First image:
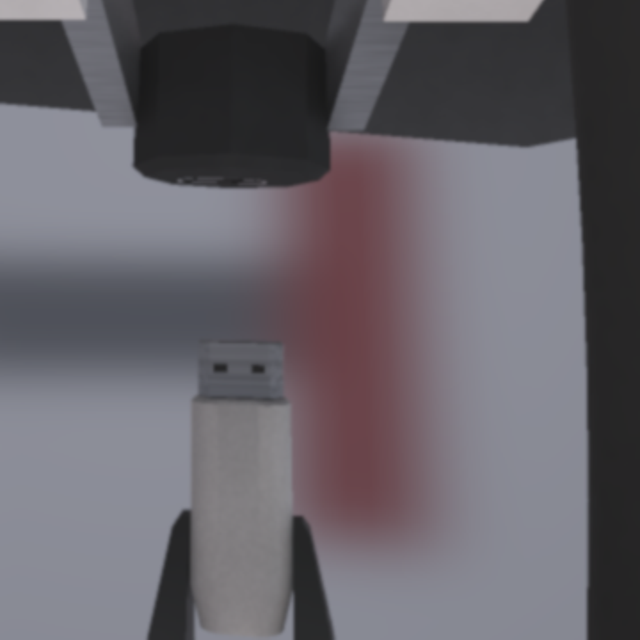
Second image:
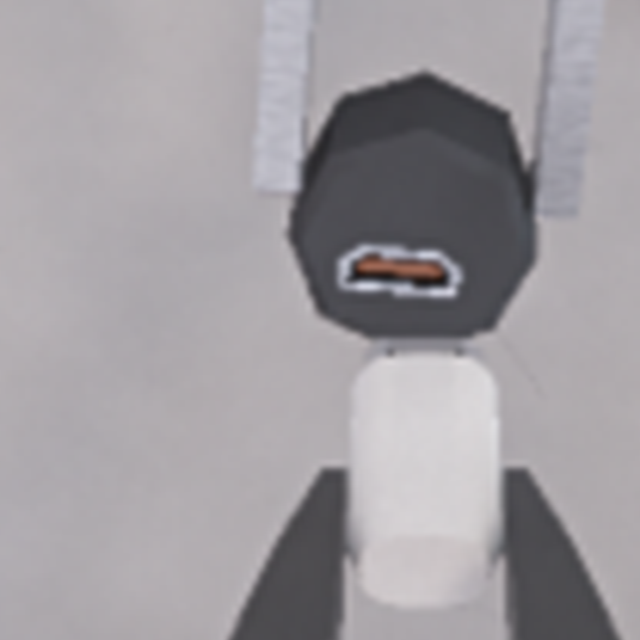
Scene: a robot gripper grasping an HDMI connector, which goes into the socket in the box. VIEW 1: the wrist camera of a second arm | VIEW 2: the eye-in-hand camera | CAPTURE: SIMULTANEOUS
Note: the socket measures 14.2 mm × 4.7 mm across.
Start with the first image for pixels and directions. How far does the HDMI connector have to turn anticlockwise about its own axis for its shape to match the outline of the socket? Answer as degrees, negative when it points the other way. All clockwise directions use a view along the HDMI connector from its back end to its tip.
-5.1
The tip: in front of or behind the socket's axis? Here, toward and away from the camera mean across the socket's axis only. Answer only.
in front
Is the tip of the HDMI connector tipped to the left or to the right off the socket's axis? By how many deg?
left, 0.9°
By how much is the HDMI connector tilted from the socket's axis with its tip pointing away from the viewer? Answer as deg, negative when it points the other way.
0.3
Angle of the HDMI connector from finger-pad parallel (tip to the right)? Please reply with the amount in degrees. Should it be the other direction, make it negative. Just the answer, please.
0.0
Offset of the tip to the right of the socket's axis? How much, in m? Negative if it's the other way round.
0.003
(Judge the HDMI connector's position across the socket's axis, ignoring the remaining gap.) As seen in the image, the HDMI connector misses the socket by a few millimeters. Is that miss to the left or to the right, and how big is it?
To the right, 3 mm
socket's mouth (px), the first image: (221, 180)
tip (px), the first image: (240, 340)
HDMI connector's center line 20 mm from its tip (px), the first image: (240, 468)
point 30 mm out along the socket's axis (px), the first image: (219, 356)
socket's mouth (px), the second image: (399, 270)
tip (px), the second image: (424, 352)
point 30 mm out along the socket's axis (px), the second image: (392, 386)
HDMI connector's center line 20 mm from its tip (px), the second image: (424, 443)
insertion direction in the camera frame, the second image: [0.02, -0.45, 0.89]
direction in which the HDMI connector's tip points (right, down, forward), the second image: [0.00, -0.45, 0.89]
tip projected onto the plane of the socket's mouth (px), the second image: (427, 250)
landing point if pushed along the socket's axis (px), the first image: (241, 178)
